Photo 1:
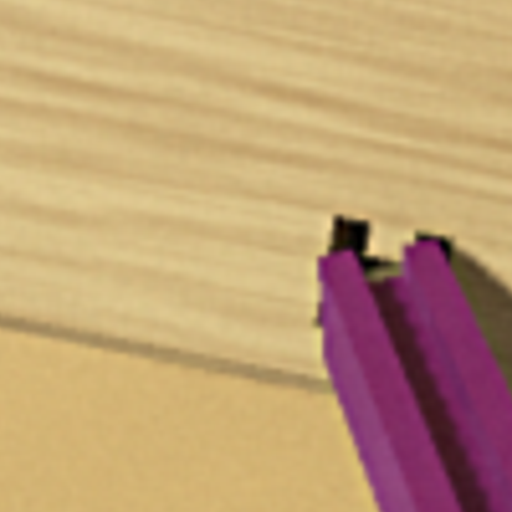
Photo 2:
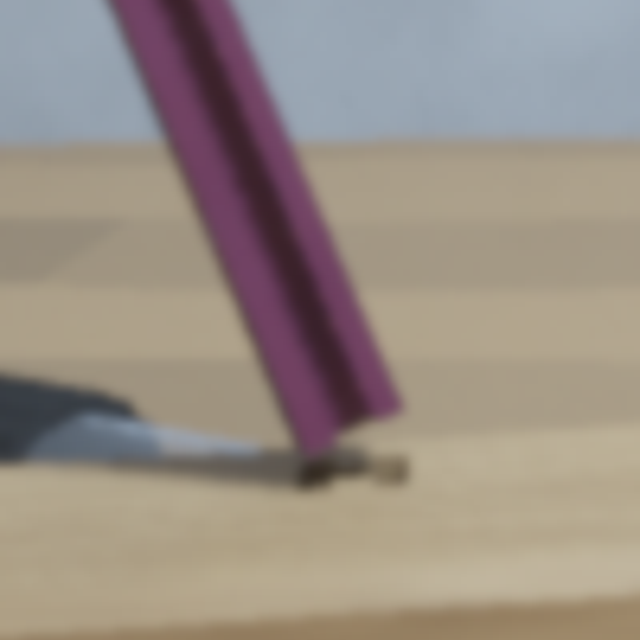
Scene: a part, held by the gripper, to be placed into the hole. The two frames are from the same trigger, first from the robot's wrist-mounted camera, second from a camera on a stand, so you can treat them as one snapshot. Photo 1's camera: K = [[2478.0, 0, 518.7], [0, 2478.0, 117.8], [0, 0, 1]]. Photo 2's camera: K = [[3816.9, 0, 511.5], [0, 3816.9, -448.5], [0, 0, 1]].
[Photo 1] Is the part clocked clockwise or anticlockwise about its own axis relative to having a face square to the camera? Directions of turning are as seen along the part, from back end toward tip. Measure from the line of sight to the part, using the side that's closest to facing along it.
clockwise
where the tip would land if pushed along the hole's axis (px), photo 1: (384, 282)
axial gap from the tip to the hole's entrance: 3.0 mm
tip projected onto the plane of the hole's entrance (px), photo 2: (352, 472)
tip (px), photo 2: (349, 428)
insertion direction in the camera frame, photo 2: [0.07, 1.00, 0.05]

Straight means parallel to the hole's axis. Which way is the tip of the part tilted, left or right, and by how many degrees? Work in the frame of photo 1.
Left, 20 degrees

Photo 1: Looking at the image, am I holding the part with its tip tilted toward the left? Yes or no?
Yes
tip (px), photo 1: (379, 299)
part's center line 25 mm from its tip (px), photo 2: (205, 88)
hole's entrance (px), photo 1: (384, 282)
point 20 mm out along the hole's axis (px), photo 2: (333, 180)

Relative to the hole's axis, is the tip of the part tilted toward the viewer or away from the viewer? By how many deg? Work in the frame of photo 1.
toward, 4°
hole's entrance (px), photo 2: (353, 472)

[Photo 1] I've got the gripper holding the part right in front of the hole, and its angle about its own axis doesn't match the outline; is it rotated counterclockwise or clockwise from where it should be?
It's rotated 13° counterclockwise from where it should be.
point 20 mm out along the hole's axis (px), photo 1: (343, 413)
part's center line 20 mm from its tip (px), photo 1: (456, 482)
